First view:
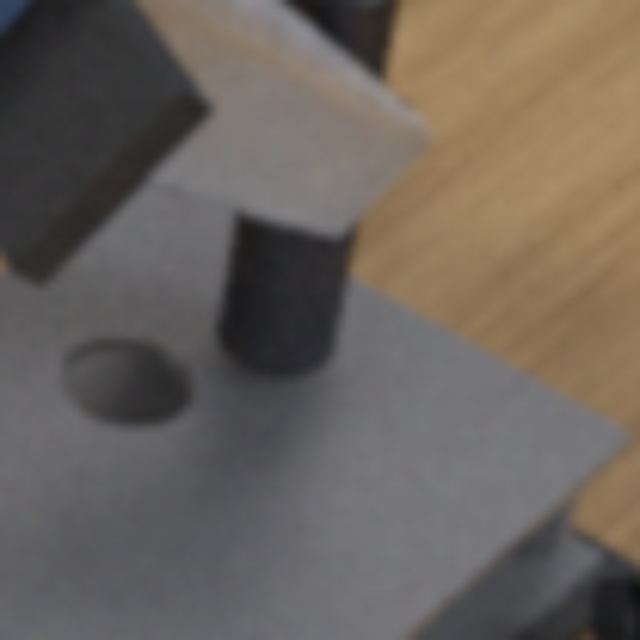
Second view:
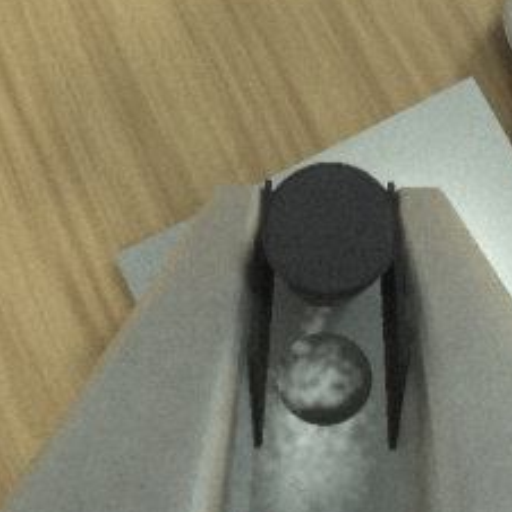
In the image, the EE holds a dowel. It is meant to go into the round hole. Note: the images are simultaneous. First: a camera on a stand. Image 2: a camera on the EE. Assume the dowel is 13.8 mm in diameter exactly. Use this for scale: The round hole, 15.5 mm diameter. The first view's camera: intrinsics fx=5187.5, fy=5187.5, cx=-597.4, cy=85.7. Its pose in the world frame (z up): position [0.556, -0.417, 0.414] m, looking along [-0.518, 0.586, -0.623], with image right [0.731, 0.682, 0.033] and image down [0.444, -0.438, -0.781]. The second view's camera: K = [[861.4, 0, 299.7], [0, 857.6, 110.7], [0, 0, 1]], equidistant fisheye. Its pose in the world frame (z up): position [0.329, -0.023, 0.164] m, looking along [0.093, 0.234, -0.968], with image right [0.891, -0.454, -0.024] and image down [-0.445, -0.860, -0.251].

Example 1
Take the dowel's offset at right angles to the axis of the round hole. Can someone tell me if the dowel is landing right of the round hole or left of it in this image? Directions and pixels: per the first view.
It's landing right of it.

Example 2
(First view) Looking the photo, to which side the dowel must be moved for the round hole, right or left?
Left

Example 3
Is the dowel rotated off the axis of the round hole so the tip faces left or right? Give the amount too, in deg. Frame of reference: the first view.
Right, 0.3°

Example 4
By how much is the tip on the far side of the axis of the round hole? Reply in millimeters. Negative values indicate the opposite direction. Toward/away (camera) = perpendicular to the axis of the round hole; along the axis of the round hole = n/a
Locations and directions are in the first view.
10

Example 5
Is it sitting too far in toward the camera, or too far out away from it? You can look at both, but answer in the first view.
Too far out away from it

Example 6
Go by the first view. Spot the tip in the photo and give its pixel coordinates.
(275, 341)

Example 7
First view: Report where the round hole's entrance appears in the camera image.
(126, 382)

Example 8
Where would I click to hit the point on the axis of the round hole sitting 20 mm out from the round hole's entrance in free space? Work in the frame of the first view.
(148, 248)

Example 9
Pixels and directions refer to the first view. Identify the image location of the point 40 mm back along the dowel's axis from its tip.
(323, 67)

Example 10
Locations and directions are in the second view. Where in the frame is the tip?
(326, 266)

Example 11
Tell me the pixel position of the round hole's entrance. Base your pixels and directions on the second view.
(324, 379)

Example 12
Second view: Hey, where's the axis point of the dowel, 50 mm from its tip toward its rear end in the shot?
(329, 234)

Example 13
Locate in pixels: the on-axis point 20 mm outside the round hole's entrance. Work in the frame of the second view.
(325, 388)

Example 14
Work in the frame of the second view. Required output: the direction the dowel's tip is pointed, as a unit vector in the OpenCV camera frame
[0.02, 0.24, 0.97]

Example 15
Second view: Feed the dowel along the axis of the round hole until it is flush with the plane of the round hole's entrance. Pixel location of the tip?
(326, 266)

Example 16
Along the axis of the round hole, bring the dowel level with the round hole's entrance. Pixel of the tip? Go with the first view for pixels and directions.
(273, 350)

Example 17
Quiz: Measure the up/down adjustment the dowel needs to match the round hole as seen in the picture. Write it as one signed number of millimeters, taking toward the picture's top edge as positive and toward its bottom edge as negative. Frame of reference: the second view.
-19 mm
